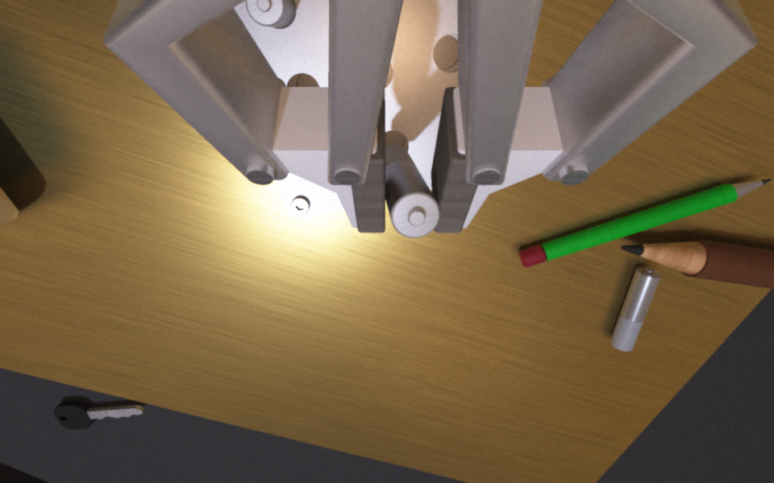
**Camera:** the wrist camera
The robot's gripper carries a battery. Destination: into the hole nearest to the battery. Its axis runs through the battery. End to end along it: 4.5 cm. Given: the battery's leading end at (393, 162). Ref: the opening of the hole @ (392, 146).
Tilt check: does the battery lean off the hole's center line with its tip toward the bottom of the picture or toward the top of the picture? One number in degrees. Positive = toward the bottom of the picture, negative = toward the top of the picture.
0
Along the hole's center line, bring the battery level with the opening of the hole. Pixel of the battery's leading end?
(392, 146)
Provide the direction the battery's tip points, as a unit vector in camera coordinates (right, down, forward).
[-0.09, -0.43, 0.90]
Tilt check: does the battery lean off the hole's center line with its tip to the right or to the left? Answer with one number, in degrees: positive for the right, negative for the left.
-5
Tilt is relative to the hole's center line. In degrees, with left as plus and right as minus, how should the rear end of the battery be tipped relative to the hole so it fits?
+5°
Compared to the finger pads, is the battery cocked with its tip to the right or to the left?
Left
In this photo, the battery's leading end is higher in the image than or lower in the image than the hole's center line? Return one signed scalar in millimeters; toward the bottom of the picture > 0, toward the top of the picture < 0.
0.1
